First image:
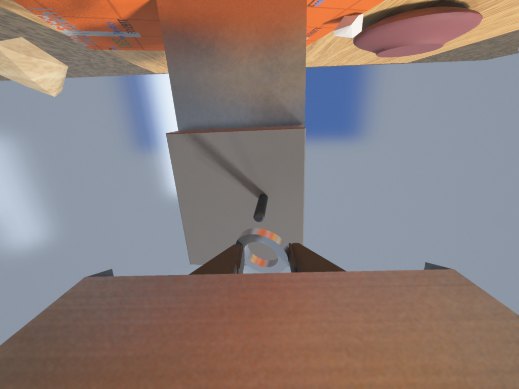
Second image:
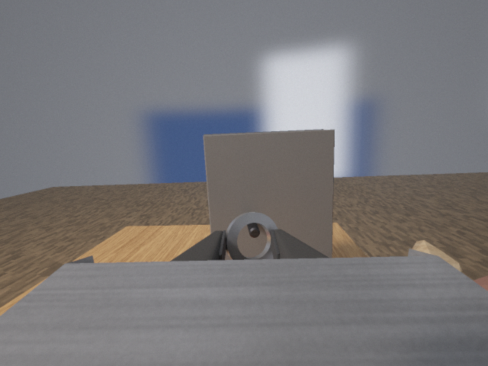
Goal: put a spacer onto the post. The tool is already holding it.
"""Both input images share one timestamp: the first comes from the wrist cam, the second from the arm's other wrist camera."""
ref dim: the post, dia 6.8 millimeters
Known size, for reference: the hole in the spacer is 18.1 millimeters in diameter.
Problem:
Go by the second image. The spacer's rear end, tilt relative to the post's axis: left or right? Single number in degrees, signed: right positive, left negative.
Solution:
18
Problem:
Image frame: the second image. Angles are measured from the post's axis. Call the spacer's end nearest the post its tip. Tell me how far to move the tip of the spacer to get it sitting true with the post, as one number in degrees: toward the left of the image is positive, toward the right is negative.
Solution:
-18°
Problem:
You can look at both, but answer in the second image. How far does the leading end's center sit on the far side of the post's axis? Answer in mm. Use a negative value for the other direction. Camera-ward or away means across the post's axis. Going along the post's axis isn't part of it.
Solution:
-7.5
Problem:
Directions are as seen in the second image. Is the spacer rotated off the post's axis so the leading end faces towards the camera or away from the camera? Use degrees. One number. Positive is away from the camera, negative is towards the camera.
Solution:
11
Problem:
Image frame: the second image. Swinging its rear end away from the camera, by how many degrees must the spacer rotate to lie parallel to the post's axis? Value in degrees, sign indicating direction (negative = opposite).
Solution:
11
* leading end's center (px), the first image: (263, 248)
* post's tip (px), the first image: (258, 217)
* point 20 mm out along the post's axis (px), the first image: (254, 234)
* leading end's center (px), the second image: (251, 239)
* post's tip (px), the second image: (254, 233)
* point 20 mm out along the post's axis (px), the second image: (259, 247)
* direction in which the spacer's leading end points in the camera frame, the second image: [-0.32, 0.09, 0.94]
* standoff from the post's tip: 23.4 mm
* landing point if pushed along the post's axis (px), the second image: (246, 223)
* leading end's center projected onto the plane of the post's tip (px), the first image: (266, 227)
